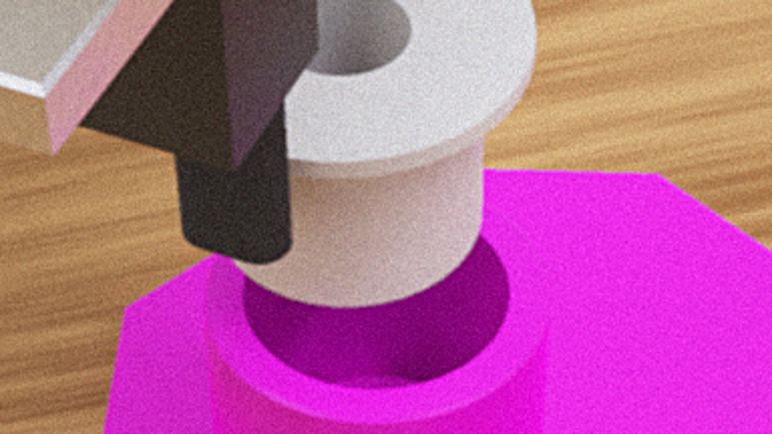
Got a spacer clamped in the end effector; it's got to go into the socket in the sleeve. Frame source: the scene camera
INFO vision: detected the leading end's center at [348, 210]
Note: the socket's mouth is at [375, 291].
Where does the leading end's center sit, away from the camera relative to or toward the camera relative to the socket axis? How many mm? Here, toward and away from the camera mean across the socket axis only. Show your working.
Leading end at [348, 210], socket at [375, 291]
Gap along the axis ≈ 7.7 mm
Pushed straight in, it lands at [350, 266]
Its miss has a component of 25.6 px away from the camera
Scale that way ≈ 7.1 px/mm
Offset = 25.6 / 7.1 = 3.6 mm
Answer: Away, 3.6 mm
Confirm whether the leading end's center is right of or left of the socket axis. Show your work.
Leading end at [348, 210], socket at [375, 291]
Gap along the axis ≈ 7.7 mm
Pushed straight in, it lands at [350, 266]
Its miss has a component of 25.2 px left
Scale that way ≈ 10.06 px/mm
Offset = 25.2 / 10.06 = 2.5 mm
Answer: Left
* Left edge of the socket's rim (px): [242, 293]
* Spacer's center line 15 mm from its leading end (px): [345, 96]
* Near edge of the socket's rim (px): [378, 389]
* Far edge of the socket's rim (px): [373, 199]
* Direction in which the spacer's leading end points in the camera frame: [0.07, 0.70, 0.71]
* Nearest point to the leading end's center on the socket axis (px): [374, 235]
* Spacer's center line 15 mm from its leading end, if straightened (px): [345, 94]
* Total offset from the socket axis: 4.4 mm
